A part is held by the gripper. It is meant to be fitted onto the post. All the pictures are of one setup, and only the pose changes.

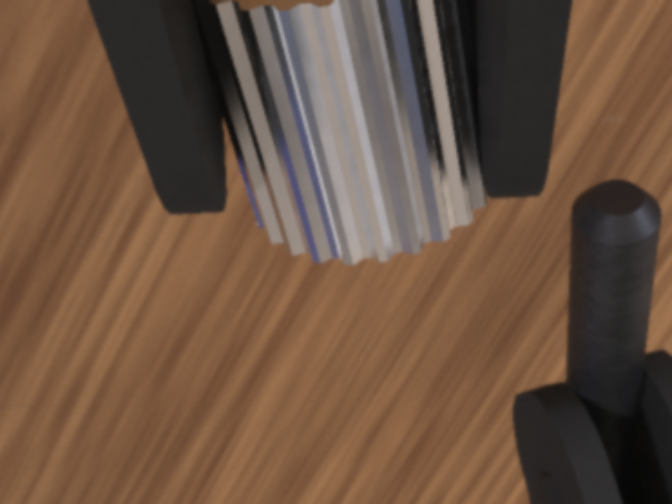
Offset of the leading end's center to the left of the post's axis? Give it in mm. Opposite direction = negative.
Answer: 18.7
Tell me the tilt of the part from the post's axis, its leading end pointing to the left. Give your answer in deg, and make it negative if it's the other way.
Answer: -5
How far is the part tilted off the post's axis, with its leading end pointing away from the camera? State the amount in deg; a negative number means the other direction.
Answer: -8
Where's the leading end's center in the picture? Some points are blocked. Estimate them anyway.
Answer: [374, 191]
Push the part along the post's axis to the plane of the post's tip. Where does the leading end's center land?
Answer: [376, 209]

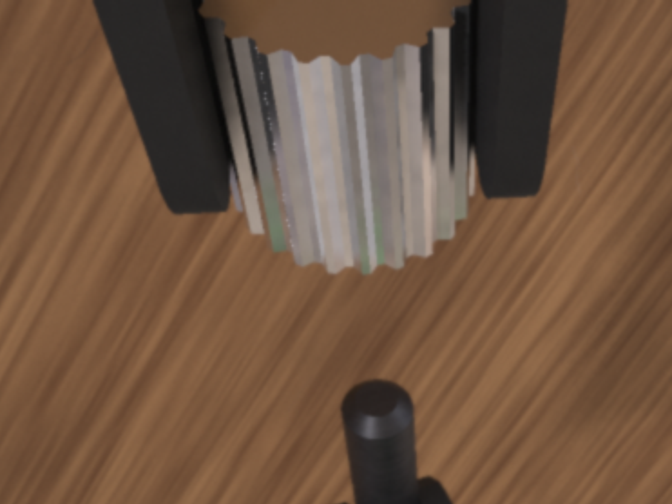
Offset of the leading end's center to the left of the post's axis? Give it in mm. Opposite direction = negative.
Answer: 0.0
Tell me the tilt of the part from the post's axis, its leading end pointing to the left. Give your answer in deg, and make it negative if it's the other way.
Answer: 0
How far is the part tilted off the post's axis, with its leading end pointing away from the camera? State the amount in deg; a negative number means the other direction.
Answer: 0
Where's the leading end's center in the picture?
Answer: [354, 180]
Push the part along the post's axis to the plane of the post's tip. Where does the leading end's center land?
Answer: [376, 399]
